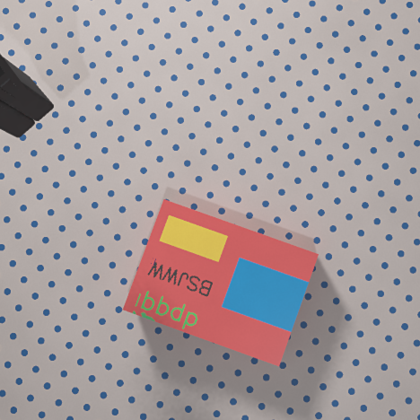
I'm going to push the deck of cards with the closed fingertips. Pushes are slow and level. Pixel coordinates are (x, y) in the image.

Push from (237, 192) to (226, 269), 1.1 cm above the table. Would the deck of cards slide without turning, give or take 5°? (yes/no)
yes
